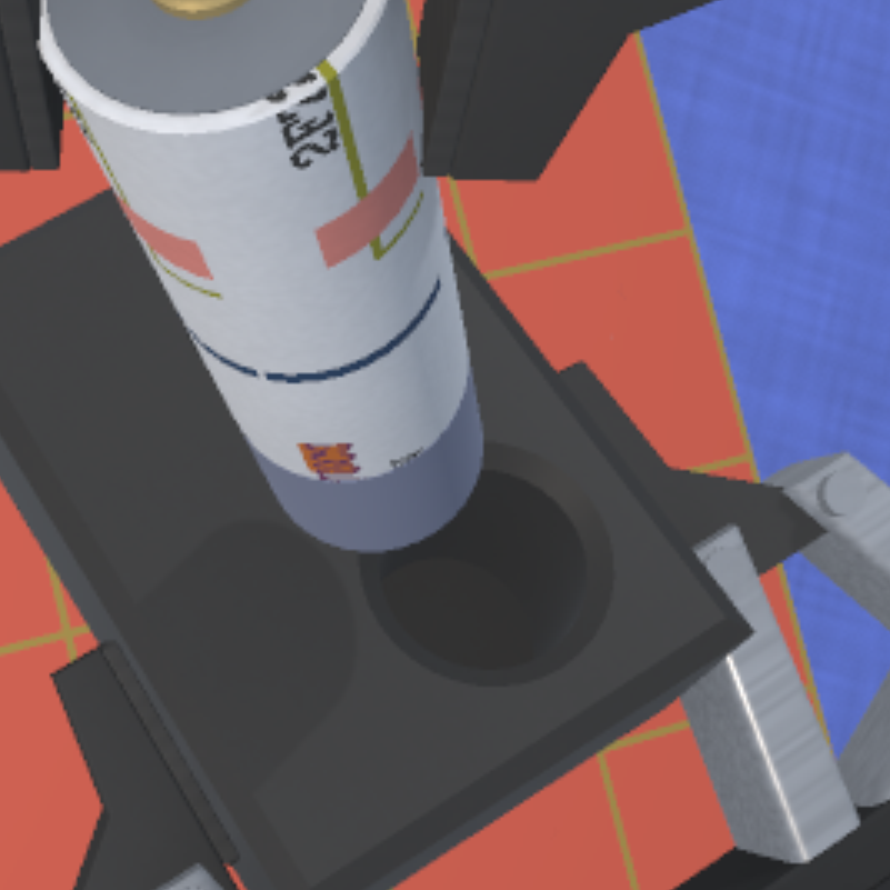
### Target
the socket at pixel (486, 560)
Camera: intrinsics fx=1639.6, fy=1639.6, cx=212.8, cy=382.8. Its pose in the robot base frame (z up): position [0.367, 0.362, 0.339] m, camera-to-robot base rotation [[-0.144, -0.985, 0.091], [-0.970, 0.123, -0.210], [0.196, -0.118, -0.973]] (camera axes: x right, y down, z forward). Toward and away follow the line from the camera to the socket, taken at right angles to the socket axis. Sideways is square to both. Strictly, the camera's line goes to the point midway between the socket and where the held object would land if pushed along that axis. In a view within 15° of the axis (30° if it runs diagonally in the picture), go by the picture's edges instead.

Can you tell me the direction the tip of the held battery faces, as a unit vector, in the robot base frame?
[-0.34, -0.34, -0.87]
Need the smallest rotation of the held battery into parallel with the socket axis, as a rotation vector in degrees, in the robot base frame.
[11, -3, -3]
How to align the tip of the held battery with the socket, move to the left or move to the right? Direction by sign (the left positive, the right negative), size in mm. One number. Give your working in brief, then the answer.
Tip at (373, 449), socket at (486, 560)
Gap along the axis ≈ 12.2 mm
Pushed straight in, it lands at (362, 496)
Its miss has a component of 137.9 px to the left
Scale that way ≈ 11.2 px/mm
Offset = 137.9 / 11.2 = 12.3 mm
Answer: -12.3
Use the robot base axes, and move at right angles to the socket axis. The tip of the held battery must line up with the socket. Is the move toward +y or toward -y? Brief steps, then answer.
Move to the right ≈ 12.3 mm, along [-0.48, -0.83, 0.29]
Move further from the camera ≈ -1.6 mm, along [0.82, -0.54, -0.18]
y: 12.3 × -0.83 + -1.6 × -0.54 = -9.3 mm
Answer: -y
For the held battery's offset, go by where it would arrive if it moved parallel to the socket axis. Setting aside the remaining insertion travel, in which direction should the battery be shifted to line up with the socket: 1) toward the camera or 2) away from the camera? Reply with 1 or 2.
1
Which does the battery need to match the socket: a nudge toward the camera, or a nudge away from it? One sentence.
It needs a nudge toward the camera.
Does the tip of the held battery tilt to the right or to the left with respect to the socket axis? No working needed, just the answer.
right
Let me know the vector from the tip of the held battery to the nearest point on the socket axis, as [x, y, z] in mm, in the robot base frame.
[-7.2, -9.3, 3.8]
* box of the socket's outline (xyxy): [381, 462, 591, 663]
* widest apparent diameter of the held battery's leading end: 217 px
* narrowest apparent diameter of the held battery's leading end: 199 px
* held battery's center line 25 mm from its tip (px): (329, 321)
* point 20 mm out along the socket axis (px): (523, 485)
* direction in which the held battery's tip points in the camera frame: [0.21, 0.40, 0.89]
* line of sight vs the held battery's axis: 22°
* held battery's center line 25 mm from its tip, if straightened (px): (404, 322)
